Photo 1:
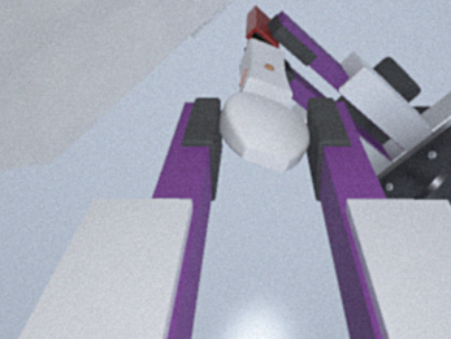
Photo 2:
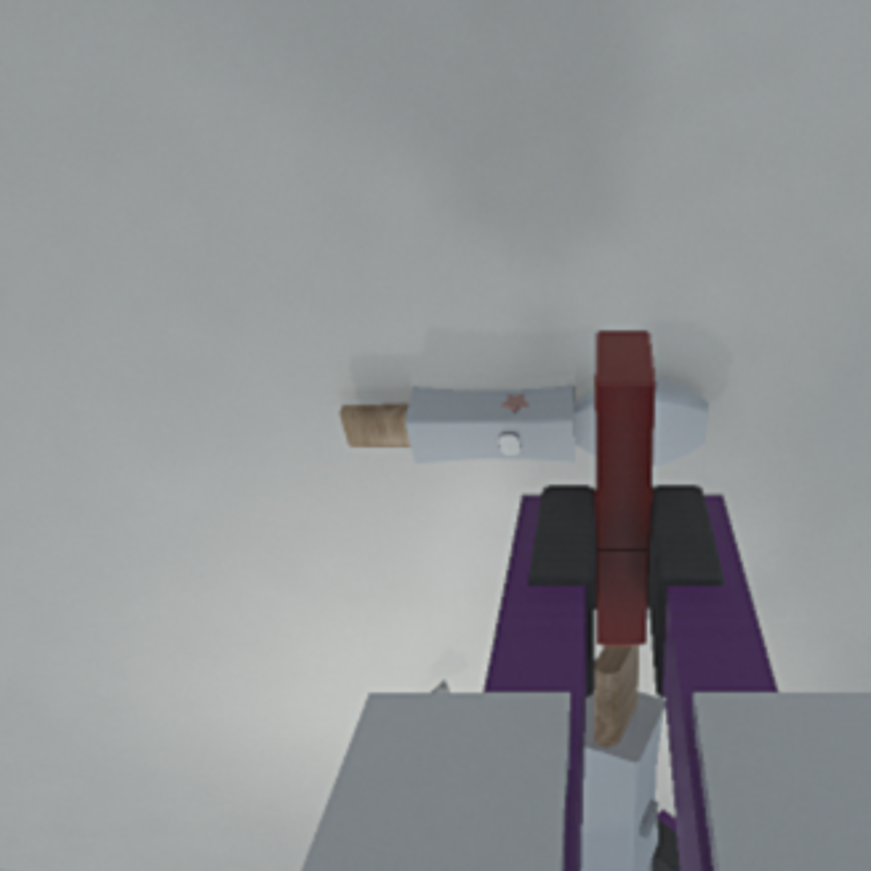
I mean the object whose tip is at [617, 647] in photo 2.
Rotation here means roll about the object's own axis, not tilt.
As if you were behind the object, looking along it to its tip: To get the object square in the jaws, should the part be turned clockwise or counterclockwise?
counterclockwise
